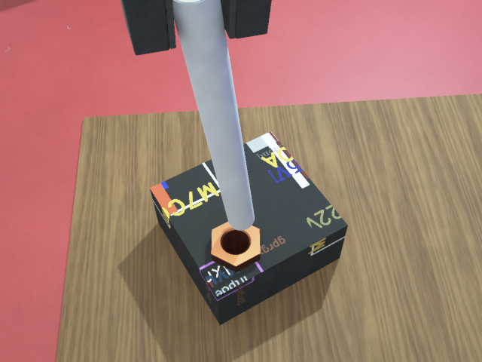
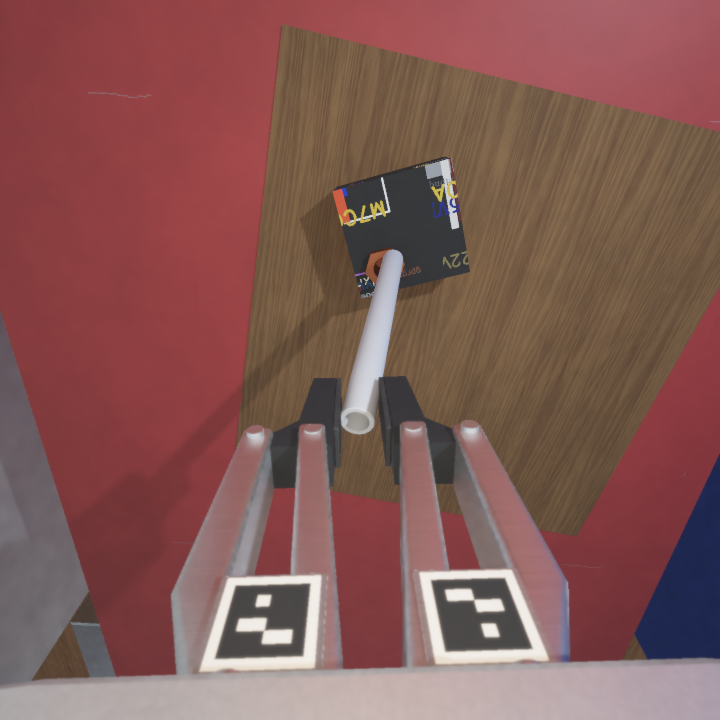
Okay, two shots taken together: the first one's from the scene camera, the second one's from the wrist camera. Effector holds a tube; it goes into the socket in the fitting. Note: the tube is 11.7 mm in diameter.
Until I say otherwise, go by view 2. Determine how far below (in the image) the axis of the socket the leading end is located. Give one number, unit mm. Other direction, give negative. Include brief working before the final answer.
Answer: Leading end at [393, 259], socket at [384, 268]
Gap along the axis ≈ 6.2 mm
Pushed straight in, it lands at [392, 256]
Its miss has a component of 11.9 px toward the top of the picture
Scale that way ≈ 1.68 px/mm
Offset = 11.9 / 1.68 = 7.1 mm
So: -7.1
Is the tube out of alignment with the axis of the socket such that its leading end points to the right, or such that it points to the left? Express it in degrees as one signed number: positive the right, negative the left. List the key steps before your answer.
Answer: Leading end at [393, 259]
50 mm back along its center line: [384, 298]
If it were straight, that would be at [396, 283]
The difference has a component of 11.7 px to the left
At about 2.08 px/mm, that's 11.7 / 2.08 = 5.6 mm
Its rear end leans asin(5.6 / 50) = 6° that way, so its leading end points to the right
So: 6
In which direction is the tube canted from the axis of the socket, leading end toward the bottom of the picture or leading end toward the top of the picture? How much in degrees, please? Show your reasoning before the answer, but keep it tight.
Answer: Leading end at [393, 259]
50 mm back along its center line: [384, 298]
If it were straight, that would be at [396, 283]
The difference has a component of 15.5 px toward the bottom of the picture
At about 2.01 px/mm, that's 15.5 / 2.01 = 7.7 mm
Its rear end leans asin(7.7 / 50) = 9° that way, so its leading end points toward the top of the picture
So: Up, 9 degrees
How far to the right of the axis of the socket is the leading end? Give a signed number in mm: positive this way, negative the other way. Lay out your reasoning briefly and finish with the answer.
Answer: Leading end at [393, 259], socket at [384, 268]
Gap along the axis ≈ 6.2 mm
Pushed straight in, it lands at [392, 256]
Its miss has a component of 7.7 px to the right
Scale that way ≈ 1.69 px/mm
Offset = 7.7 / 1.69 = 4.6 mm
So: 4.6
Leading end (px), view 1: [241, 218]
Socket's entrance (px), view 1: [235, 241]
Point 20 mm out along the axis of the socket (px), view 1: [234, 216]
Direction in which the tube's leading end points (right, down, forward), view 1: [0.08, 0.42, 0.90]
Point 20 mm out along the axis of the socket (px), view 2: [385, 277]
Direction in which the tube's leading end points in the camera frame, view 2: [0.14, -0.56, 0.82]
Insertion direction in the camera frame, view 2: [0.03, -0.43, 0.90]
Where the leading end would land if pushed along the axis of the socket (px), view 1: [241, 225]
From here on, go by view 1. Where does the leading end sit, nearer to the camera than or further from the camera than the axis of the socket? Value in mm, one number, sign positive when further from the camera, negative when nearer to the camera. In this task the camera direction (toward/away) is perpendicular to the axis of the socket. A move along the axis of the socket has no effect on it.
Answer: 8.0
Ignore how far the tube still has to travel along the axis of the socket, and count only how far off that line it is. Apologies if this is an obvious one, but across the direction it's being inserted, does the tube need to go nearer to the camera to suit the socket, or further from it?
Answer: nearer
